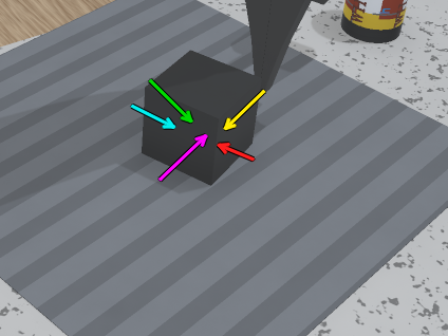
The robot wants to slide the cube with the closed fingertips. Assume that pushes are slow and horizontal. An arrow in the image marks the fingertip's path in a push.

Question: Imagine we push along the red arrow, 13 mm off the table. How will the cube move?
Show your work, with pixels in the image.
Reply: The push goes from (252, 159) to (219, 145).
In the image, it goes mostly left.
The center of mass is at (200, 116). Projected to the push's height, it's at (198, 135).
The push's line passes through the center of mass.
Pushing left, through the center of mass, slides it with almost no turn.
Answer: It slides along with almost no turn.
